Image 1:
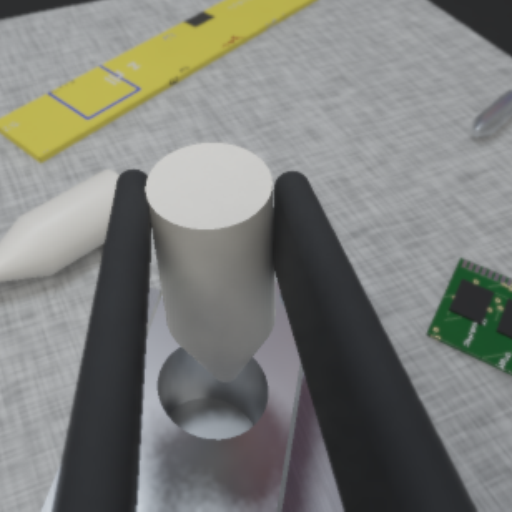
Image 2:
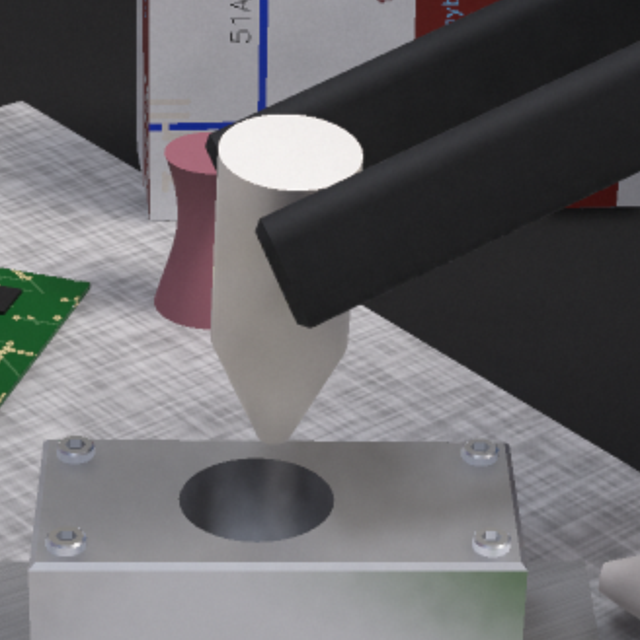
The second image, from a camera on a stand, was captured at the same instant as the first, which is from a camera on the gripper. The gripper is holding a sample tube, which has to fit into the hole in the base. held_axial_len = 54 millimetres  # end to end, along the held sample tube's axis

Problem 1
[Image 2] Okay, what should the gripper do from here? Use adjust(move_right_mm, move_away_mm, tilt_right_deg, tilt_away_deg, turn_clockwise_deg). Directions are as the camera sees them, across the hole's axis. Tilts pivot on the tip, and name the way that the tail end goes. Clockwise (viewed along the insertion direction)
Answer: adjust(-2.4, -3.0, -2, 6, 0)
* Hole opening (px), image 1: (212, 386)
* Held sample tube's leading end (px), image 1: (225, 370)
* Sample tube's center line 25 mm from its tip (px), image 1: (218, 294)
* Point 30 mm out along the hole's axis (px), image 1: (218, 299)
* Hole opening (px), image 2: (256, 499)
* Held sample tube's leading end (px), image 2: (273, 434)
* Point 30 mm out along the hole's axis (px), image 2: (259, 339)
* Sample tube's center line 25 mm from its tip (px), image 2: (281, 308)
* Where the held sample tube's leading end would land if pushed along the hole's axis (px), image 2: (272, 489)
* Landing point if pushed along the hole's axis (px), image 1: (223, 399)
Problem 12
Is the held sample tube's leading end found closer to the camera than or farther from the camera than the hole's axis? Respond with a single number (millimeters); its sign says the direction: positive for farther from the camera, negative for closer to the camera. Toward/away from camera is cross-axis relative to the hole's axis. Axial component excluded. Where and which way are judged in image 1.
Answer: -2.9
